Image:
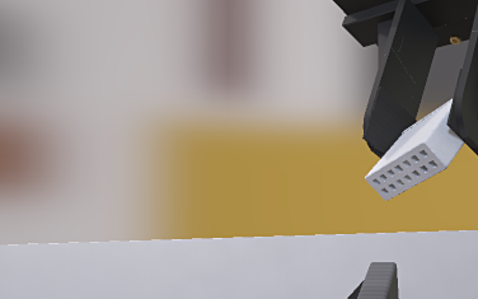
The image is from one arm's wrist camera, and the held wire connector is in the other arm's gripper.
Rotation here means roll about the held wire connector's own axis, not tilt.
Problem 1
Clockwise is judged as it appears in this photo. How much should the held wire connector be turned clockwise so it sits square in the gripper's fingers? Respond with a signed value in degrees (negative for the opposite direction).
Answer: 19

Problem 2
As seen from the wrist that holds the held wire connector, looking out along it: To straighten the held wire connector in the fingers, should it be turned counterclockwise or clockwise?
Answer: Counterclockwise

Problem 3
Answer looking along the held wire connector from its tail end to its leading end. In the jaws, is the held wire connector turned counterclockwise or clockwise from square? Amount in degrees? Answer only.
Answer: 19 deg clockwise

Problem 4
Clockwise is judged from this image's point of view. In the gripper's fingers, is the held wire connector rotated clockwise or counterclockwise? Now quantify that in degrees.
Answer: 19 deg counterclockwise
